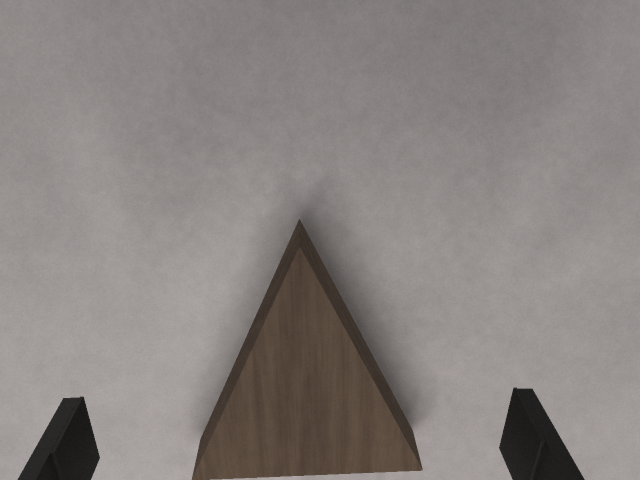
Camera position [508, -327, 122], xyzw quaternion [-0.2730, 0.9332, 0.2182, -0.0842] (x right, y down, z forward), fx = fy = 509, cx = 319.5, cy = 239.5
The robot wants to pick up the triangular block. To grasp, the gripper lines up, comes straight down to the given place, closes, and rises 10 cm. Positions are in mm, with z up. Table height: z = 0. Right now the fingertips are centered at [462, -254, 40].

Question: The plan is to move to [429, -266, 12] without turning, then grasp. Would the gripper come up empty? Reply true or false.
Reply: true

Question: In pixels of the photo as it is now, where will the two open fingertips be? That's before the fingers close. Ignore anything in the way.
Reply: [260, 366] and [584, 360]

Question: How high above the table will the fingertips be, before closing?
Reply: 12 mm

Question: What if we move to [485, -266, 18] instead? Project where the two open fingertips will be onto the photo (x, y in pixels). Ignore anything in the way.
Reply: [48, 283] and [435, 278]

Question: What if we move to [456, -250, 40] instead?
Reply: [110, 445] and [513, 436]
